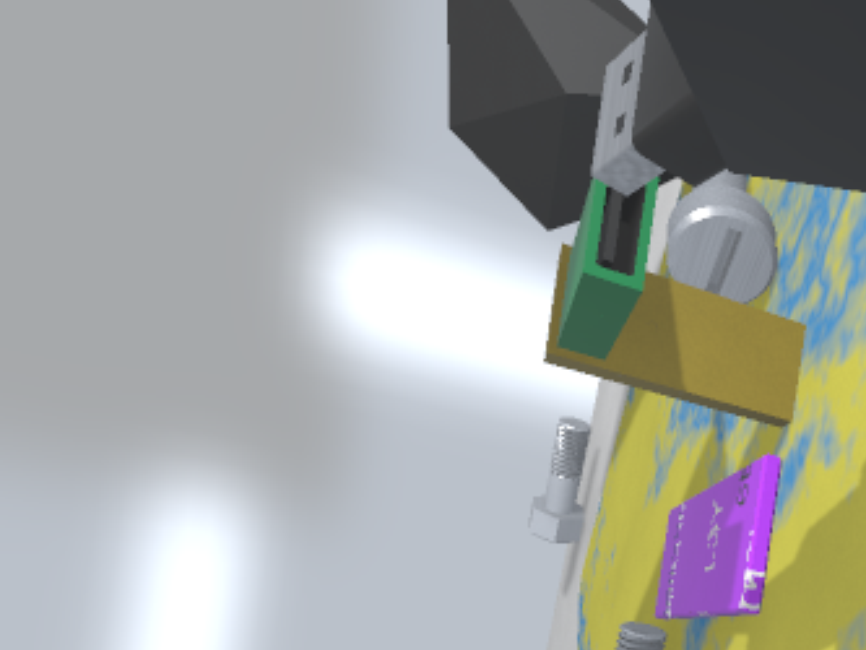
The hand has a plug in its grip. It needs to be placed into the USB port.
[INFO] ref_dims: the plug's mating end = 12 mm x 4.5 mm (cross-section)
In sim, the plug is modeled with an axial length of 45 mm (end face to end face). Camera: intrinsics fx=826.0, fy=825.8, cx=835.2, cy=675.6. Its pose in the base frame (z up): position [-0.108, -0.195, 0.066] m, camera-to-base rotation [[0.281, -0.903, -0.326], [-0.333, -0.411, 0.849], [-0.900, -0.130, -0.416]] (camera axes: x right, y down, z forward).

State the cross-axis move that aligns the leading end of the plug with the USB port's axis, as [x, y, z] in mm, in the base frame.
[-0.4, -0.2, -3.8]
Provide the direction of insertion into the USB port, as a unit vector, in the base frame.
[-0.36, 0.93, 0.00]
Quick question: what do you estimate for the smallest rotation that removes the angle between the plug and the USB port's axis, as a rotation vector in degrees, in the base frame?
[-17, -7, 0]
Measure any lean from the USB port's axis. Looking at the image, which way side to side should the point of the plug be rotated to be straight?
Right
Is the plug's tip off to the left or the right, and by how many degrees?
The left, 18°
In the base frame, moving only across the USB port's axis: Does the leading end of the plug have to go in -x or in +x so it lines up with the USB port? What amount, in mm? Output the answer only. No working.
-x, 0.4 mm
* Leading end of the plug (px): (616, 132)
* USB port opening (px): (621, 224)
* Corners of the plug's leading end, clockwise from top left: (605, 65), (642, 90), (627, 197), (589, 176)
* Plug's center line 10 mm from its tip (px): (665, 94)
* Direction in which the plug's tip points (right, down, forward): [-0.68, -0.10, 0.73]
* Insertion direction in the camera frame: [-0.41, -0.06, 0.91]
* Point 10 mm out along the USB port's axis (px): (636, 187)
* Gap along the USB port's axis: 18.5 mm
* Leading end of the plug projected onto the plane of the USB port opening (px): (592, 209)
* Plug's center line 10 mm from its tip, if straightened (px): (634, 77)
